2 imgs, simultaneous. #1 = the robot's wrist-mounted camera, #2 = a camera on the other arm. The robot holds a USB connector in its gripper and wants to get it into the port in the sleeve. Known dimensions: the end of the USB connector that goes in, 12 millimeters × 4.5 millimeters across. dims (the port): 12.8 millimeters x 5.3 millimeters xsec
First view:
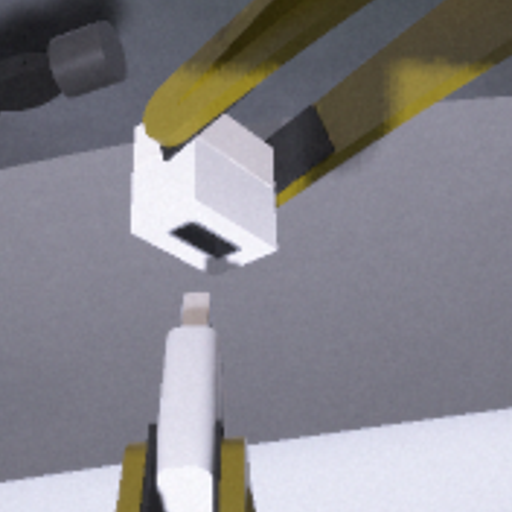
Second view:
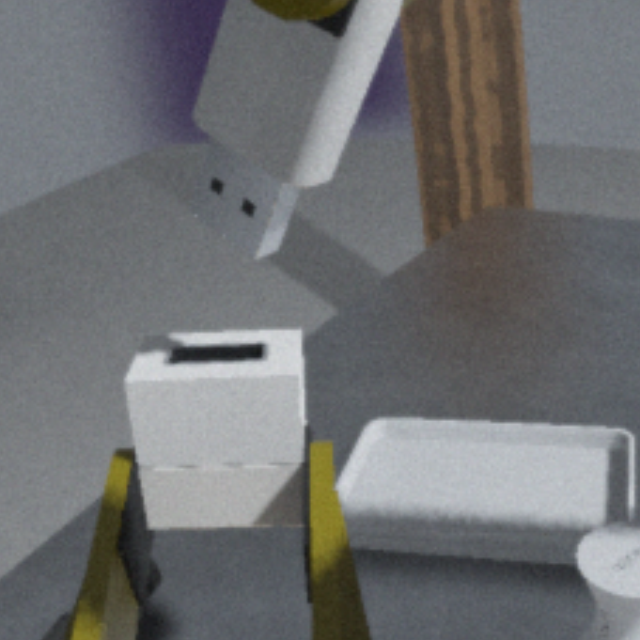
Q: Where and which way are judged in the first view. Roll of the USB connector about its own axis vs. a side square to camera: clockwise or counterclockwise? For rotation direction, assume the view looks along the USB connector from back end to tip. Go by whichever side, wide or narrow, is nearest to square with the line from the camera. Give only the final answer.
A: counterclockwise
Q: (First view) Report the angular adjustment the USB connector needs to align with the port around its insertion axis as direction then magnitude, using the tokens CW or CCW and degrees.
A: CCW 36
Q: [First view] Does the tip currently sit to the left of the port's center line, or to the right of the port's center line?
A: left
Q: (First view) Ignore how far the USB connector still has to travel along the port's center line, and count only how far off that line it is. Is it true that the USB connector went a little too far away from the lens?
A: No
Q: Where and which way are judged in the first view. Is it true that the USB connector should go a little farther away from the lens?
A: Yes
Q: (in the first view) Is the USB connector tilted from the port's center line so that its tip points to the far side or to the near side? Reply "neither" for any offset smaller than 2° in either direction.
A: far side
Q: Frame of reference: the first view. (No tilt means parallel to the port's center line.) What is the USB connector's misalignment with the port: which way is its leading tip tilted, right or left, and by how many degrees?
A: Right, 3 degrees
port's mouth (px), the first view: [205, 240]
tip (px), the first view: [200, 320]
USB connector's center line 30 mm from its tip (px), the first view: [192, 455]
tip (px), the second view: [232, 230]
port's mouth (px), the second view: [216, 353]
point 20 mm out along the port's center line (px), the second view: [204, 210]
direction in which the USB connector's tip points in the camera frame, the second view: [-0.34, 0.63, 0.70]
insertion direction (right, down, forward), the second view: [0.02, 0.83, 0.55]
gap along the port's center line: 0.0177 m
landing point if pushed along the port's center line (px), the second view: [241, 358]
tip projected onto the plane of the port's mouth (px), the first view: [200, 229]
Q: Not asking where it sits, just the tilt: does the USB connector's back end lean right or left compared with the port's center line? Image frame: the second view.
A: right
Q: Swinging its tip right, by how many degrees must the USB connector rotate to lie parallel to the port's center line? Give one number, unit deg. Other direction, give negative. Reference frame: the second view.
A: +18
